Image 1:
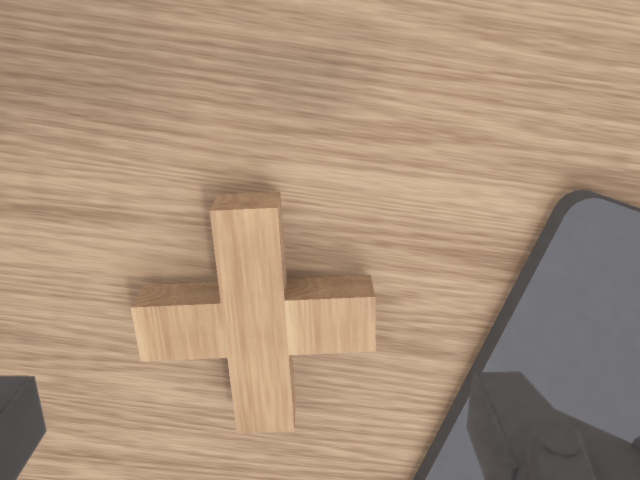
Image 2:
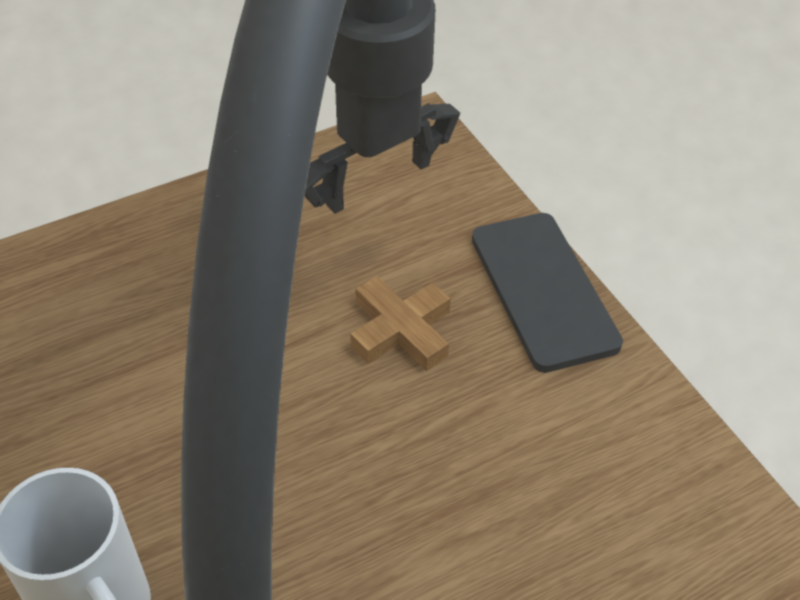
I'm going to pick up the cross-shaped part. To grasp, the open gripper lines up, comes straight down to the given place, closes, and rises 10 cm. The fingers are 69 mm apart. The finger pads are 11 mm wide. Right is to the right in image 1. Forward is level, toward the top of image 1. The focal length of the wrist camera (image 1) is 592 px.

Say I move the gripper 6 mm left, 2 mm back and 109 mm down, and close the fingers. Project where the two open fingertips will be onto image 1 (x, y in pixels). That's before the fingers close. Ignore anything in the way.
(163, 202) and (370, 201)

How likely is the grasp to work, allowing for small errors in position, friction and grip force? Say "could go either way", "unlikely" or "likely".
likely

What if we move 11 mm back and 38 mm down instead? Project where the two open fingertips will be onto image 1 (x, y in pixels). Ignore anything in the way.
(121, 337) and (424, 334)

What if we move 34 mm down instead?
(109, 303) and (430, 301)
